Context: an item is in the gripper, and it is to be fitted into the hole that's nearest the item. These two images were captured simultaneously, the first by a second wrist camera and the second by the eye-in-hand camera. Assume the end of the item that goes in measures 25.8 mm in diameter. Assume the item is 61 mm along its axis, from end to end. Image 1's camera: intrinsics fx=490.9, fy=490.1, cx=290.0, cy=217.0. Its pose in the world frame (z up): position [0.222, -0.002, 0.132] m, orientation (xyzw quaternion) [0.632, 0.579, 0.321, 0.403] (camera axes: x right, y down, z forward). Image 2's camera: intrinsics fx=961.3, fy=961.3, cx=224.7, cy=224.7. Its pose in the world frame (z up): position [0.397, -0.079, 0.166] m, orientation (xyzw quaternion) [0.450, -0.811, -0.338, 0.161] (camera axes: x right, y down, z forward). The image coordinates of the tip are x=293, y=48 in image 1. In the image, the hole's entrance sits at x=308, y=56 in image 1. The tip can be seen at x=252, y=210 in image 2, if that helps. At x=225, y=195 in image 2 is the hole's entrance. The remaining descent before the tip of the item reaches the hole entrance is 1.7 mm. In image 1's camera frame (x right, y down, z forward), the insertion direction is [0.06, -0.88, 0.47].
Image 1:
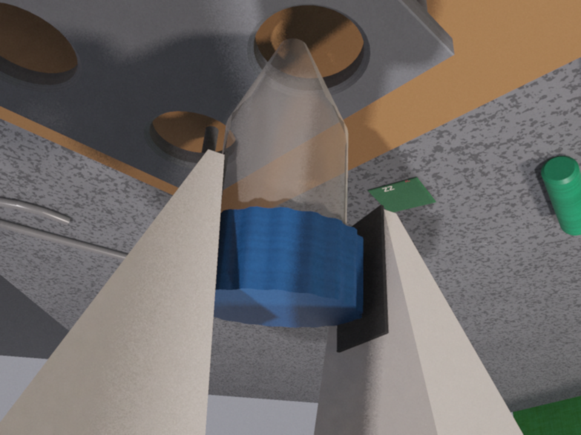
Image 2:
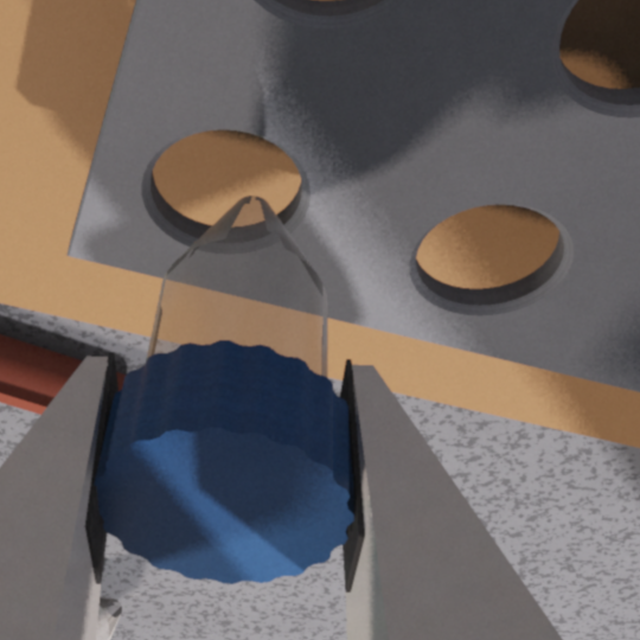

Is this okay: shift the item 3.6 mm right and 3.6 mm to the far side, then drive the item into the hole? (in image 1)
No. Swing the item's back end 6° to the near side, pivoting on its tip. Then make that move, and push it straight in.
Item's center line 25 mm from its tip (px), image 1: x=286, y=142
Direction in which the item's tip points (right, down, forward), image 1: [0.06, -0.92, 0.38]
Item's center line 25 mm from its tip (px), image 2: x=242, y=311
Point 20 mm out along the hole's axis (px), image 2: x=220, y=280
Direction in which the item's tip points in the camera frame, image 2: [0.08, -0.63, 0.78]
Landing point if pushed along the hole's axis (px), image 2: x=252, y=203
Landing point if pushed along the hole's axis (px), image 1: x=293, y=43

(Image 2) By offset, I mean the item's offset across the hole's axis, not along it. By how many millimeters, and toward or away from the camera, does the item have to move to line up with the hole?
1.8 mm toward the camera.

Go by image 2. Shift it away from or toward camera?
Toward
